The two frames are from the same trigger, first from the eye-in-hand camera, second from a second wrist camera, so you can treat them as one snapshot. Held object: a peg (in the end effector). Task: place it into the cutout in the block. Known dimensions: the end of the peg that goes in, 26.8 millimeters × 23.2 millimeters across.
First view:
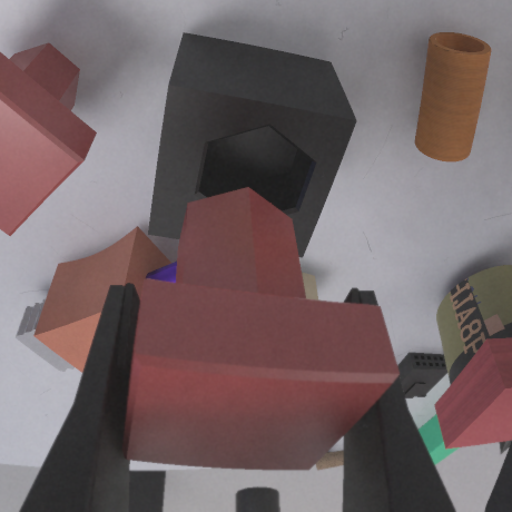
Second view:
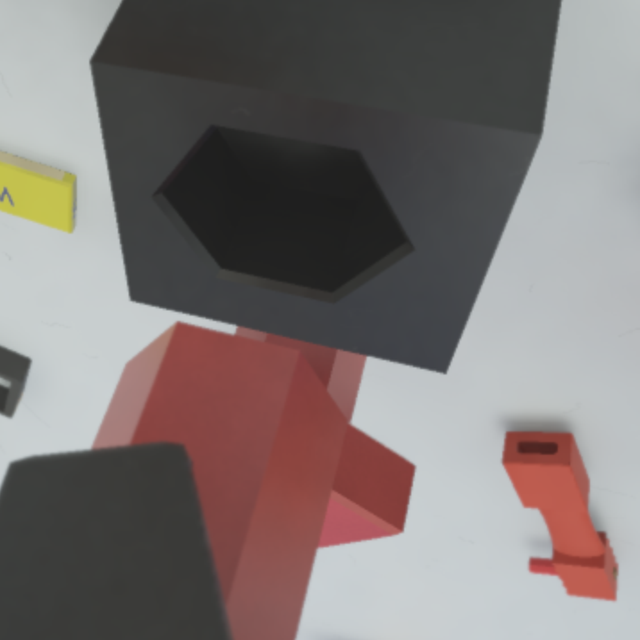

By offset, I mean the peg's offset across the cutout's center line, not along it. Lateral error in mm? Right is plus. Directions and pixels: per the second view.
1.3 mm
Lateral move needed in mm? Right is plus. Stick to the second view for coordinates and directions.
-1.3 mm
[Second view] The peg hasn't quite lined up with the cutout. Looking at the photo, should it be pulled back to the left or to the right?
It should be pulled back to the left.
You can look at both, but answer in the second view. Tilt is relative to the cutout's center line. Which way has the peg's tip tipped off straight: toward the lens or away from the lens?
Away from the lens, by 2°.
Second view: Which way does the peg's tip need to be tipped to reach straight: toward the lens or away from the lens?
Toward the lens, by 2°.
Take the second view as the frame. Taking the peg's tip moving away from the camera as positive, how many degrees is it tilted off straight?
2°
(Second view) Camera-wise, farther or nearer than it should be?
Farther
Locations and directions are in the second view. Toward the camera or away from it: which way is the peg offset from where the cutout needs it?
Away
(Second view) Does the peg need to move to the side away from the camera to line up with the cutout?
No
